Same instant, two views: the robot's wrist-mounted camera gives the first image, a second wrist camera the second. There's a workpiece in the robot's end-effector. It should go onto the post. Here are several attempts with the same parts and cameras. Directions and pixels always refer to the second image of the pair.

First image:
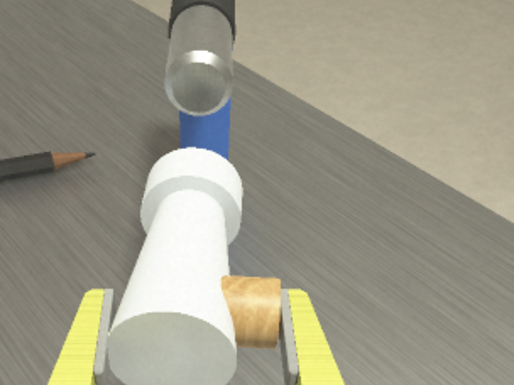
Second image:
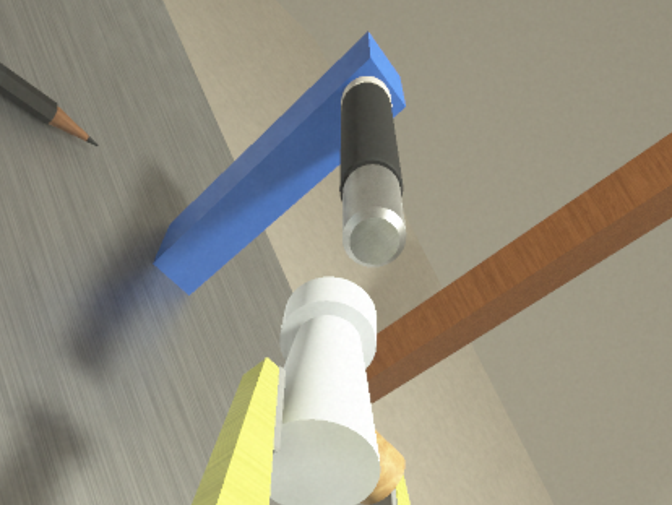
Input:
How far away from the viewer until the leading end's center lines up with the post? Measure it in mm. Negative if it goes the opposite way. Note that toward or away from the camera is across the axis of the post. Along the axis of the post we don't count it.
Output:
-9.4
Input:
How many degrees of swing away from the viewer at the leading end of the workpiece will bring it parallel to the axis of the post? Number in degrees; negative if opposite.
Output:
-2.2

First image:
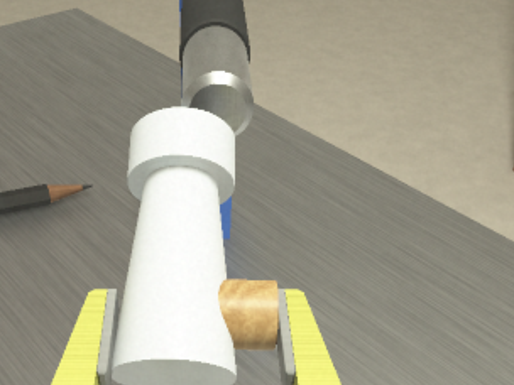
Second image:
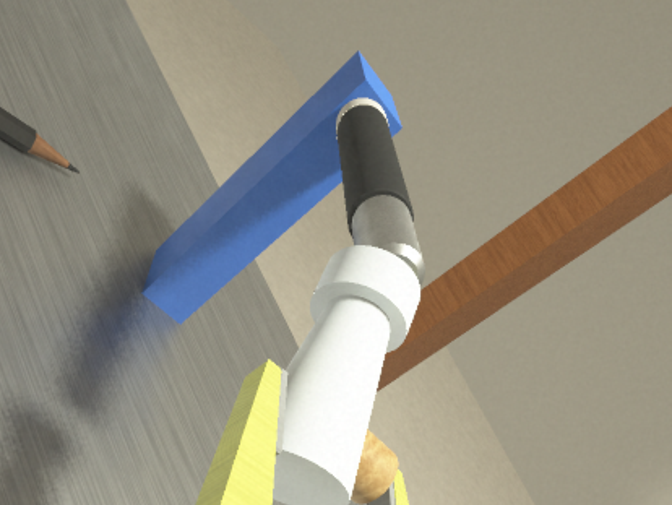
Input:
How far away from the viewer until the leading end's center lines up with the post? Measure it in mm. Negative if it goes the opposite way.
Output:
6.7
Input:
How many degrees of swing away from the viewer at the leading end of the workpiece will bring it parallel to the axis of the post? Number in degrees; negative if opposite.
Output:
12.1
